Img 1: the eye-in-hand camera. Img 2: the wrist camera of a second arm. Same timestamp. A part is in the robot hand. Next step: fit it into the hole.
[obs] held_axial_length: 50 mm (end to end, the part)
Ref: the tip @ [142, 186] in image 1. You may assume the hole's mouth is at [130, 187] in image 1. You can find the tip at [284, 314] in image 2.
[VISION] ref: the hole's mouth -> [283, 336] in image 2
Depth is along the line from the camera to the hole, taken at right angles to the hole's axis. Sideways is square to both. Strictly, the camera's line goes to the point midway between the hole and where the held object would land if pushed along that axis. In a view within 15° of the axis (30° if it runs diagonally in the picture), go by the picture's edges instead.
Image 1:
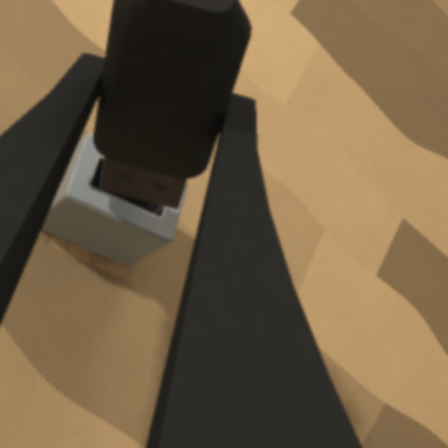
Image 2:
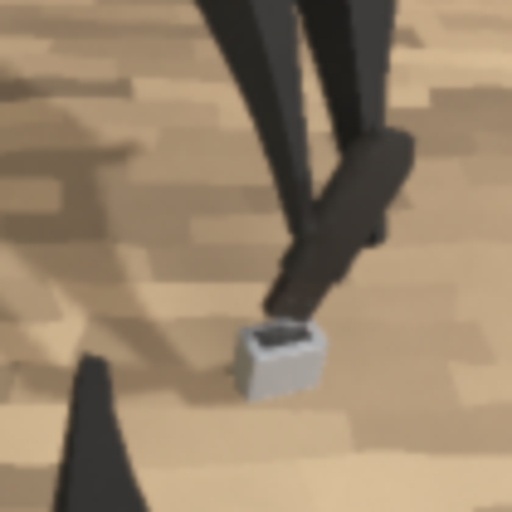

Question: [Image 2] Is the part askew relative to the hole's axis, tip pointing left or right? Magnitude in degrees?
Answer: left, 18°
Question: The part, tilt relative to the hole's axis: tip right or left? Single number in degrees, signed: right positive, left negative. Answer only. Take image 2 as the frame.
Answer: -18
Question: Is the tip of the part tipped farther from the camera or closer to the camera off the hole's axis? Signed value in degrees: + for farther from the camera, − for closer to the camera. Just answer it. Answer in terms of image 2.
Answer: -11
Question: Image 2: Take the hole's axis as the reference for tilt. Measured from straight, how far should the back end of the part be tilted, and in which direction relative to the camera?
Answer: 11°, toward the camera
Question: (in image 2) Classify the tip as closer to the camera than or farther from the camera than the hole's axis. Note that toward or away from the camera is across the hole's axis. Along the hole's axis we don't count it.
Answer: farther
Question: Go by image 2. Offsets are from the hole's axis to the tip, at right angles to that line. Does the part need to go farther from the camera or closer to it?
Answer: Closer to the camera, by 1.4 mm.
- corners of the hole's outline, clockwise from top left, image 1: [99, 156], [169, 189], [161, 217], [89, 185]
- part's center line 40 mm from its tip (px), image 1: [178, 37]
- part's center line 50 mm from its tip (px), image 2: [395, 134]
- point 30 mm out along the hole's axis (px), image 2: [304, 235]
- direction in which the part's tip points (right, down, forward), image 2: [-0.39, 0.80, 0.46]
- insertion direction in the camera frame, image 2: [-0.05, 0.81, 0.59]
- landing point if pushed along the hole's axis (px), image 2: [280, 330]
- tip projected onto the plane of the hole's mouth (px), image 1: [127, 197]
